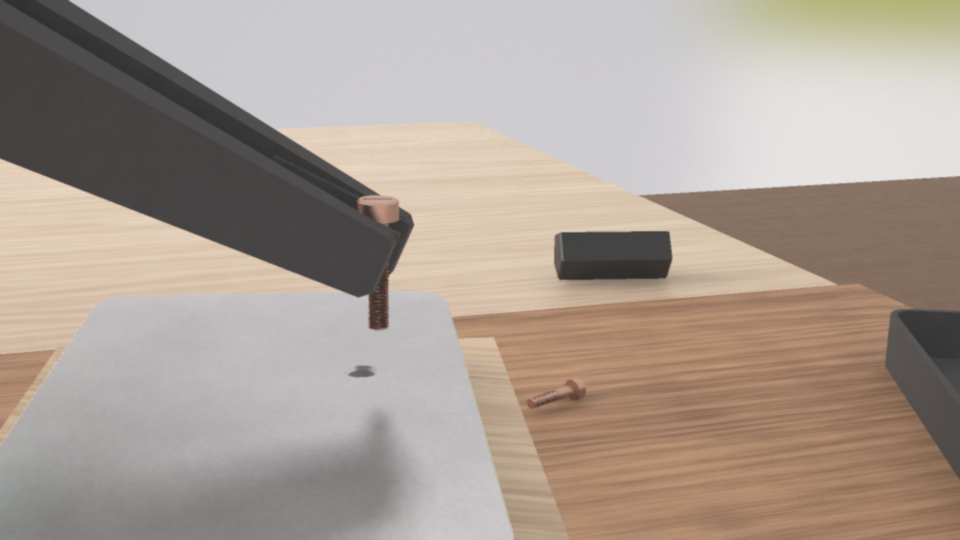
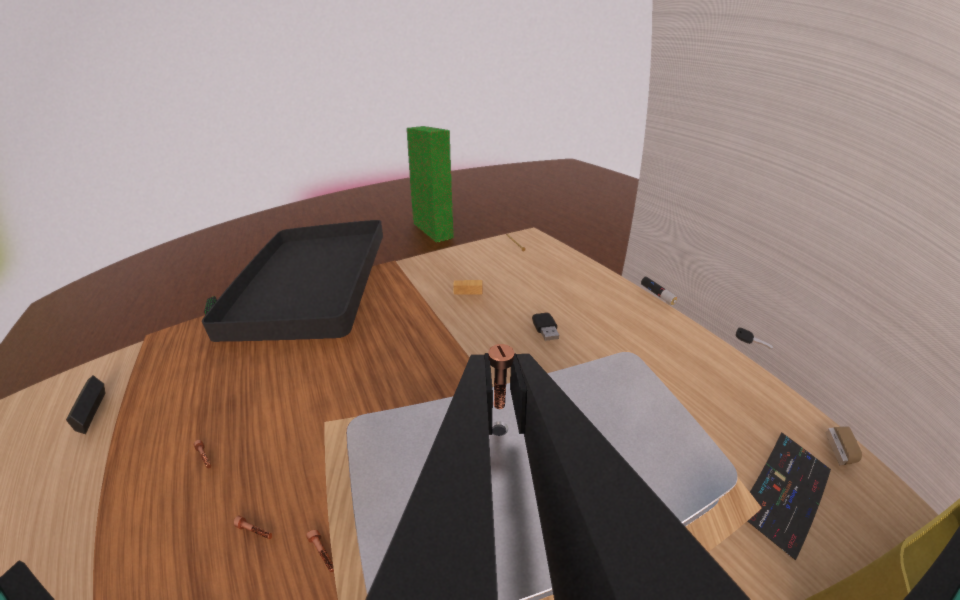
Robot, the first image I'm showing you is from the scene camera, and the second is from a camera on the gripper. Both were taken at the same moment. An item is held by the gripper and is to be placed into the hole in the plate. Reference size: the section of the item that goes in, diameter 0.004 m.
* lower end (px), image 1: [378, 327]
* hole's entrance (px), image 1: [361, 371]
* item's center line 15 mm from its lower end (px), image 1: [378, 249]
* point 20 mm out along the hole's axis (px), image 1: [360, 269]
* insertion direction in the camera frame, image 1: [-0.01, 0.96, 0.27]
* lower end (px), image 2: [499, 405]
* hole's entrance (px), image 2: [498, 428]
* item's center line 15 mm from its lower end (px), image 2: [500, 374]
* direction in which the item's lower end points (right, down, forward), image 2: [0.01, 0.84, 0.55]
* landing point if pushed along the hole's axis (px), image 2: [498, 421]
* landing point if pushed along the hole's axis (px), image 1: [378, 372]
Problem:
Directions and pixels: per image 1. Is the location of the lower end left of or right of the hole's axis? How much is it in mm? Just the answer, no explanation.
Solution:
right, 3.2 mm
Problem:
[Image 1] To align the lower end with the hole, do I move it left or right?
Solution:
left
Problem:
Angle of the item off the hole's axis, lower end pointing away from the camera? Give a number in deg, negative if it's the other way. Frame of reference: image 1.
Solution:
-0.3
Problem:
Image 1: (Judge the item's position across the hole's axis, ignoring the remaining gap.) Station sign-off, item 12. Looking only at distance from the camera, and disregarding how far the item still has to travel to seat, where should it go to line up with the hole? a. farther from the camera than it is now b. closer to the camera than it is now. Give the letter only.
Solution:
a
